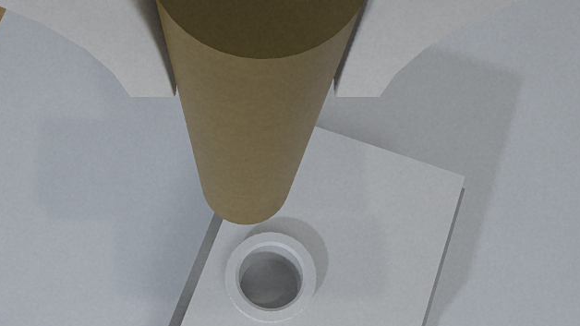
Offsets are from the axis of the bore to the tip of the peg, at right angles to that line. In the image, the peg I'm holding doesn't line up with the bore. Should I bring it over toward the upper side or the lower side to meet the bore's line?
lower
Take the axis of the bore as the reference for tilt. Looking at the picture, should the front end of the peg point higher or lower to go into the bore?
lower
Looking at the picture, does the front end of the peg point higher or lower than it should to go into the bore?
higher
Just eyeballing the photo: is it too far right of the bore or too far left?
It's too far left.
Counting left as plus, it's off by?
8.8 mm
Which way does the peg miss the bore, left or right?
left
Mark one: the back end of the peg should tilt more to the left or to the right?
left
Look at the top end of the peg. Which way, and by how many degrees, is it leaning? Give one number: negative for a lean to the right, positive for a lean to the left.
-2°
